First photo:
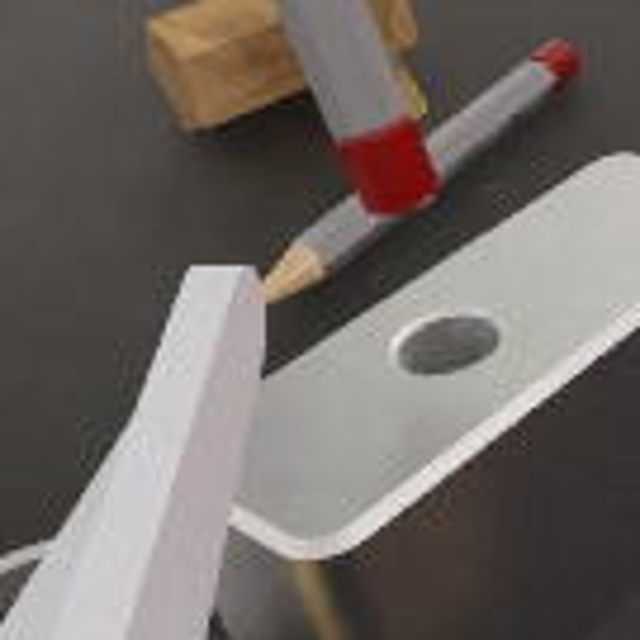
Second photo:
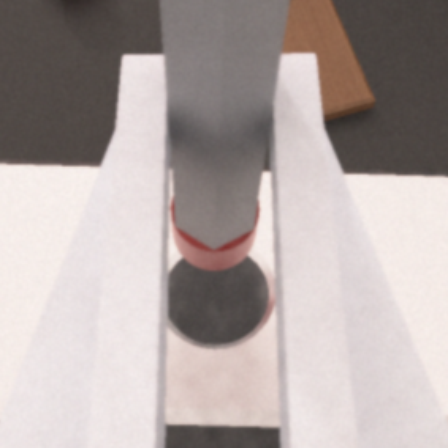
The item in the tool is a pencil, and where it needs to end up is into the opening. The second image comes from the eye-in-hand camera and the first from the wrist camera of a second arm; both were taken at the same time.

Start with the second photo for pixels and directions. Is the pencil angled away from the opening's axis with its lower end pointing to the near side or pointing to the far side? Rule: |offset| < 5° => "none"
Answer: Far side

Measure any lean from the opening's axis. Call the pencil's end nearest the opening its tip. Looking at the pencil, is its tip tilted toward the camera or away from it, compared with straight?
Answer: away

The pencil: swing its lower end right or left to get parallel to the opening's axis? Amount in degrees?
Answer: 0.9° right
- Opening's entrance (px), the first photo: [446, 339]
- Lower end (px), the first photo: [405, 202]
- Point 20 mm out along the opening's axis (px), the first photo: [408, 206]
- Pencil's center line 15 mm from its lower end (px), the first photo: [357, 90]
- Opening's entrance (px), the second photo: [216, 291]
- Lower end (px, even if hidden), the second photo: [214, 231]
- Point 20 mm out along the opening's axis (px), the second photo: [215, 228]
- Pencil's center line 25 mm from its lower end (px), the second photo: [217, 168]
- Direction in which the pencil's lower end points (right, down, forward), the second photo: [-0.05, 0.36, 0.93]
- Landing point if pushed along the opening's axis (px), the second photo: [215, 295]
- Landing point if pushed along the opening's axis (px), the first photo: [444, 338]

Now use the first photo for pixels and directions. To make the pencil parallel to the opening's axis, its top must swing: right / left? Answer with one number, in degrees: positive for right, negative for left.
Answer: 6.5
